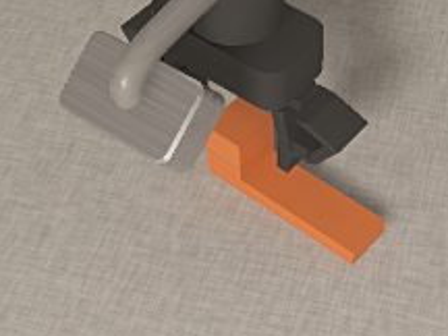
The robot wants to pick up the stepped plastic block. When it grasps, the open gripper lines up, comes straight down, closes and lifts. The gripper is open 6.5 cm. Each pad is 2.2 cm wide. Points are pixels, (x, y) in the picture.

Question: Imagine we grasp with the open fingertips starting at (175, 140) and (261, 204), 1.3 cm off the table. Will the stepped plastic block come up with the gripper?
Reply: Yes
